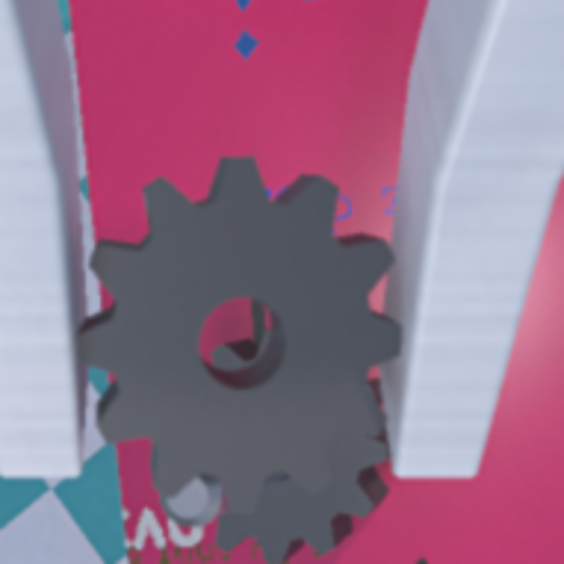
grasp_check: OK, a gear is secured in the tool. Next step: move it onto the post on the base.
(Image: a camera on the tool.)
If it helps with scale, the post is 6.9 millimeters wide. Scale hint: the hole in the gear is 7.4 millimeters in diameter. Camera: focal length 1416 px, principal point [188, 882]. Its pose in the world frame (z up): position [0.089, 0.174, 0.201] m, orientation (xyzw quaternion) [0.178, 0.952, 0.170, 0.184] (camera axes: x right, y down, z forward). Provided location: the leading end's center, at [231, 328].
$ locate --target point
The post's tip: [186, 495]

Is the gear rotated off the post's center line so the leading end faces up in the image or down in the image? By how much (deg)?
9° up

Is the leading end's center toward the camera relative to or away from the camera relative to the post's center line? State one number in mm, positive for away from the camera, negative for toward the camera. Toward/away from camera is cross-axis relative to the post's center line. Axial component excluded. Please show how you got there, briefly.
Leading end at [231, 328], post at [186, 495]
Gap along the axis ≈ 6.1 mm
Pushed straight on, it lands at [247, 325]
Its miss has a component of 109.9 px toward the camera
Scale that way ≈ 9.63 px/mm
Offset = 109.9 / 9.63 = 11.4 mm
Answer: -11.4

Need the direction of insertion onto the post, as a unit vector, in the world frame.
[0.00, 0.00, -1.00]

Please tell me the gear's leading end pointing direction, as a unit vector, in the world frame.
[0.28, -0.19, -0.94]

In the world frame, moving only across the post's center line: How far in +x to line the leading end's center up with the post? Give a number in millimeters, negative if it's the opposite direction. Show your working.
Move down in the image ≈ 13.4 mm, along [0.09, 1.00, 0.00]
Move away from the camera ≈ 11.4 mm, along [1.00, -0.09, 0.00]
x: 13.4 × 0.09 + 11.4 × 1.0 = 12.6 mm
Answer: 12.6

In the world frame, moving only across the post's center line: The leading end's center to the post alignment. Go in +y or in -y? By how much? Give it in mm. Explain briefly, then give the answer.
Move down in the image ≈ 13.4 mm, along [0.09, 1.00, 0.00]
Move away from the camera ≈ 11.4 mm, along [1.00, -0.09, 0.00]
y: 13.4 × 1.0 + 11.4 × -0.09 = 12.4 mm
Answer: 12.4 mm +y

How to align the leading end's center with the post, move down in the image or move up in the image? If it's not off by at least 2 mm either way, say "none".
Down

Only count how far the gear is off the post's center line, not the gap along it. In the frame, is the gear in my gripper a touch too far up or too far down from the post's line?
up

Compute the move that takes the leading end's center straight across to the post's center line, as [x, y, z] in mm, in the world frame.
[12.5, 12.3, 0.0]

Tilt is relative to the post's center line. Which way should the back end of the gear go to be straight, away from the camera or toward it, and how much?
Away from the camera, 18 degrees.

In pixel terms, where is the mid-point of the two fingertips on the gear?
[235, 411]

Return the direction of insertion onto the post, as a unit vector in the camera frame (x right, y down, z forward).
[0.29, -0.39, 0.87]

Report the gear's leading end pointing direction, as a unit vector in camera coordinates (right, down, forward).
[-0.05, -0.45, 0.89]

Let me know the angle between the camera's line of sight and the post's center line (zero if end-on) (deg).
19

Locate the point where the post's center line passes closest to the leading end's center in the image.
[168, 505]
